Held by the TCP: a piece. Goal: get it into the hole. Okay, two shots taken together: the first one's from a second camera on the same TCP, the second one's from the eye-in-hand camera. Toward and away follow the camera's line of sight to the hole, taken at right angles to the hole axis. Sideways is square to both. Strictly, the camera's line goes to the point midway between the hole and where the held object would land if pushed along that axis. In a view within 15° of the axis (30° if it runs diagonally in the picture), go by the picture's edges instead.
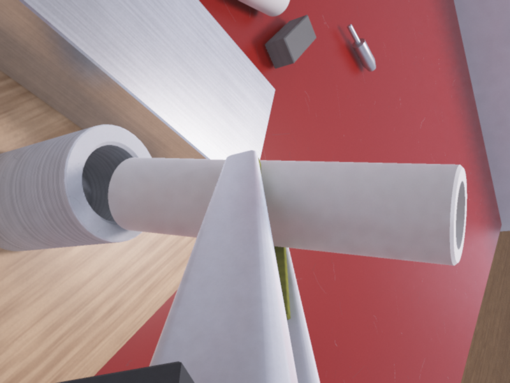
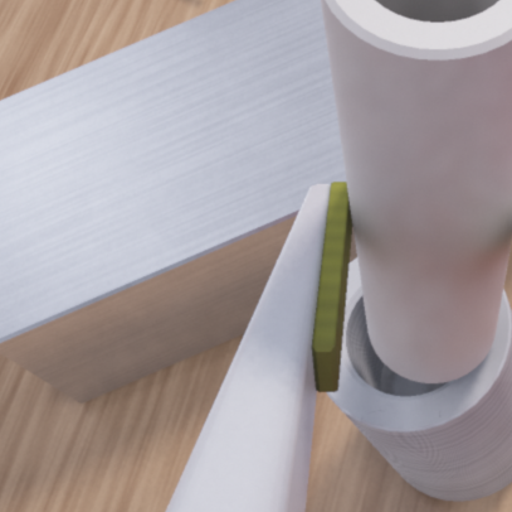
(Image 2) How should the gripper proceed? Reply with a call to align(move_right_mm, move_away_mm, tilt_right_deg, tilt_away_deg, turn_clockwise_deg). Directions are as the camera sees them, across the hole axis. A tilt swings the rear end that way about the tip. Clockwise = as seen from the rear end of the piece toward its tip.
align(-3.7, 2.3, -10, 6, 0)
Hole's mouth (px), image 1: (116, 182)
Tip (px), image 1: (134, 194)
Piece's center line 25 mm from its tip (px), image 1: (211, 199)
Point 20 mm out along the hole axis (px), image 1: (169, 172)
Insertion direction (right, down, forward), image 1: [-0.81, 0.12, 0.57]
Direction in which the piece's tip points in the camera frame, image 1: [-0.88, -0.05, 0.47]
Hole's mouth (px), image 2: (409, 329)
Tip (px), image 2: (432, 320)
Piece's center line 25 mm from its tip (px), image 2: (433, 252)
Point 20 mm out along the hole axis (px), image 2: (379, 277)
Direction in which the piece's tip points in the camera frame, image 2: [0.00, 0.47, 0.88]
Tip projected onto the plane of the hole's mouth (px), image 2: (436, 329)
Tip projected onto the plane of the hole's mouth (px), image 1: (125, 195)

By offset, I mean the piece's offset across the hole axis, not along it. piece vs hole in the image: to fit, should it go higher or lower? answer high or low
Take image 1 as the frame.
high

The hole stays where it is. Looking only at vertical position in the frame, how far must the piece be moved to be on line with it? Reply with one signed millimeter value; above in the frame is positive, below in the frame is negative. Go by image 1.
+4 mm
